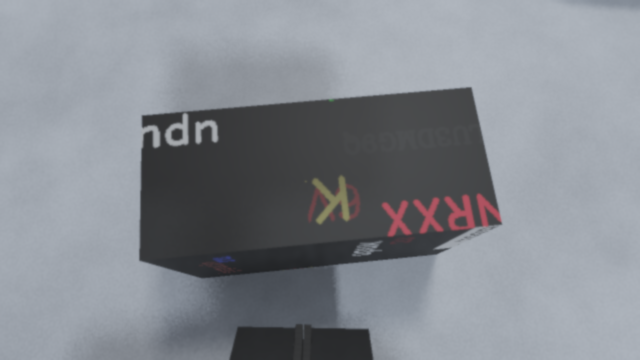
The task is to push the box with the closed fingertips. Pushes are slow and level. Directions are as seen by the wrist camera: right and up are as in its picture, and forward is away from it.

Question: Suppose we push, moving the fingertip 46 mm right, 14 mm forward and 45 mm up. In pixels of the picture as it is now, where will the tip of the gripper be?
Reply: [466, 183]

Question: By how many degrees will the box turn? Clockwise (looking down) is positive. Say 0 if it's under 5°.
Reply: -26
